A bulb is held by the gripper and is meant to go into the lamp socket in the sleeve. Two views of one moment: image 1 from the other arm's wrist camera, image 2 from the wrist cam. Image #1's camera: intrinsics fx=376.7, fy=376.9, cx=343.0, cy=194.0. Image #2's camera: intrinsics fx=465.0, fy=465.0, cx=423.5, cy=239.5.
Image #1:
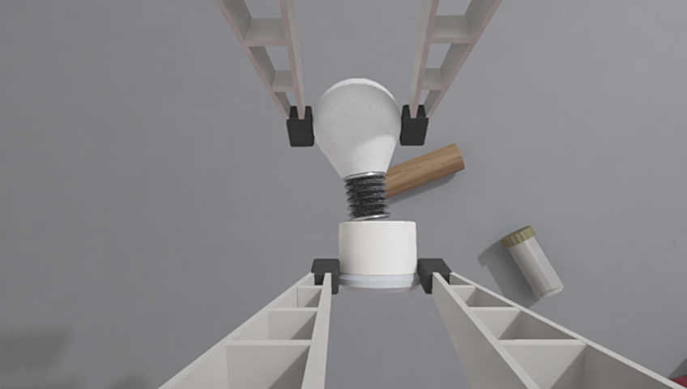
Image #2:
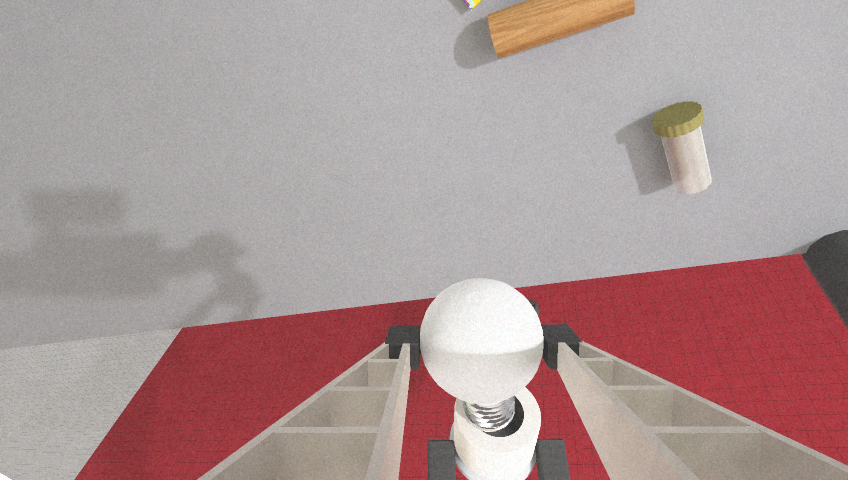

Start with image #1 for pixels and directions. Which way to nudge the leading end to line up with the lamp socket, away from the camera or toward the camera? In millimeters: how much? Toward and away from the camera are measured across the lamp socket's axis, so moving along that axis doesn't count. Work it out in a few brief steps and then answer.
Image #1: leading end at (370, 219), lamp socket at (376, 222)
Image #2: leading end at (489, 409), lamp socket at (497, 411)
Let g be the gap along the axis, d the offset away from image #1's camera, and s the offset to the right in image #1
s ≈ -2.6 mm
In image #1 it looks 1.1 mm out along the axis: 1.0 g - 0.04 d = 1.1
In image #2 it looks 0.3 mm out along the axis: 0.5 g + 0.85 d + 0.14 s = 0.3
Solving: g = 1.1 mm, d = 0.1 mm
=> 0.1 mm toward

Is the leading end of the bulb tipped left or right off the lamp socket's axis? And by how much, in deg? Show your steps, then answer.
Leading end at (370, 219)
50 mm back along its center line: (352, 94)
If it were straight, that would be at (368, 93)
The difference has a component of 15.8 px left
At about 2.54 px/mm, that's 15.8 / 2.54 = 6.2 mm
Its tail end leans asin(6.2 / 50) = 7° that way, so its leading end points right
=> 7° right

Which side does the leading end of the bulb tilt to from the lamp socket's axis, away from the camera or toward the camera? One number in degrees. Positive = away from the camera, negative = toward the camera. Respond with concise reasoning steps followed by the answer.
Leading end at (370, 219)
50 mm back along its center line: (352, 94)
If it were straight, that would be at (368, 93)
The difference has a component of 0.6 px toward the camera
At about 0.96 px/mm, that's 0.6 / 0.96 = 0.6 mm
Its tail end leans asin(0.6 / 50) = 1° that way, so its leading end points away from the camera
=> 1

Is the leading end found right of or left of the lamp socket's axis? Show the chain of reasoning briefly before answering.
Leading end at (370, 219), lamp socket at (376, 222)
Gap along the axis ≈ 1.1 mm
Pushed straight in, it lands at (370, 222)
Its miss has a component of 6.9 px left
Scale that way ≈ 2.65 px/mm
Offset = 6.9 / 2.65 = 2.6 mm
=> Left

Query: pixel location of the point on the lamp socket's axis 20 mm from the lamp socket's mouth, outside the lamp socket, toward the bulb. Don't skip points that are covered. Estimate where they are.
(376, 170)

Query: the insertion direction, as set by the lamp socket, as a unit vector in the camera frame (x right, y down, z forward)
[0.00, 0.99, -0.11]

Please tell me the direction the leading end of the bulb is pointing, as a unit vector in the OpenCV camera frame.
[0.13, 0.99, -0.11]

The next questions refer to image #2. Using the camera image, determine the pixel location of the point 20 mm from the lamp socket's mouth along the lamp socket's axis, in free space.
(501, 377)

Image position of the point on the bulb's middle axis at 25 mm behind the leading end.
(484, 365)

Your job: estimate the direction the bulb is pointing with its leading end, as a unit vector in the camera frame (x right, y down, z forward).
[0.16, 0.76, 0.64]

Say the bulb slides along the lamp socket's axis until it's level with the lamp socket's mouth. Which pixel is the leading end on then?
(489, 410)

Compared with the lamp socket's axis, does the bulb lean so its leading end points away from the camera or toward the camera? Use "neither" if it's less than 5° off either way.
neither

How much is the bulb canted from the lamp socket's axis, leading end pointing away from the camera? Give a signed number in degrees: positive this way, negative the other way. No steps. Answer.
2
